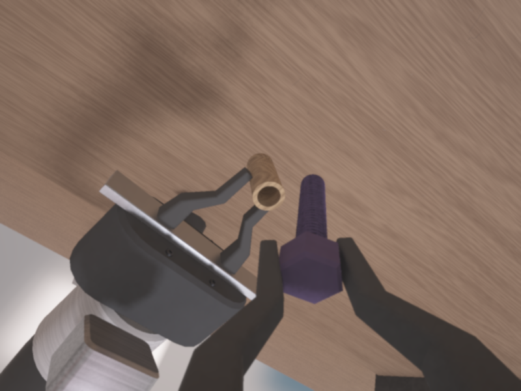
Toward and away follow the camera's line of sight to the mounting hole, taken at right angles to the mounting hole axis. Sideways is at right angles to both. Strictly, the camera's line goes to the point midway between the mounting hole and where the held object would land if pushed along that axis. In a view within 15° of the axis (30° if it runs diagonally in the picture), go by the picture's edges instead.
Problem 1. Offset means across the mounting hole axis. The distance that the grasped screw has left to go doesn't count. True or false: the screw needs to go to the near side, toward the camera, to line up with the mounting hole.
False
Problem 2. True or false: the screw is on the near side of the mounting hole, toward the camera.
True
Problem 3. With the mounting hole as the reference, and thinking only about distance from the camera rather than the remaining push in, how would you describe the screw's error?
Closer to the camera than the target
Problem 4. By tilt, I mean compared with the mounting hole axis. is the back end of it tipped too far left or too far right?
left
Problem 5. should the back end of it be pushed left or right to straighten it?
right
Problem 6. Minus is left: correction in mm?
-24 mm
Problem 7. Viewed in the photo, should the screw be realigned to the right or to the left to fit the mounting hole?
Left
